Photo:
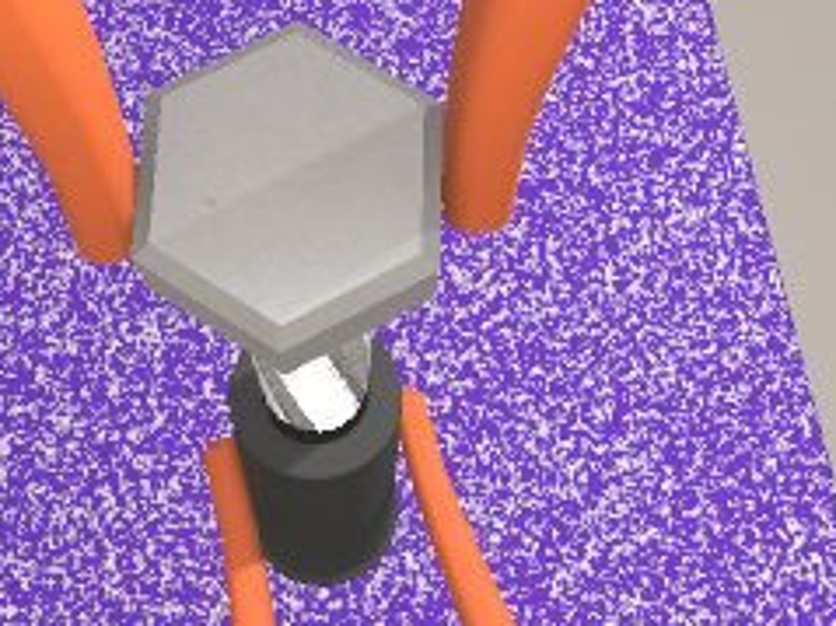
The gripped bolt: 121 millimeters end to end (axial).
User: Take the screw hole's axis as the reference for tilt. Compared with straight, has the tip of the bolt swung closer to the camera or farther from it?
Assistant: farther
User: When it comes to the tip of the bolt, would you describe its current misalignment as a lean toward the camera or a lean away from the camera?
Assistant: Away
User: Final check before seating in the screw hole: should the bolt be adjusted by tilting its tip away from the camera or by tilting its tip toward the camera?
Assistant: It should be adjusted by tilting its tip 12° toward the camera.
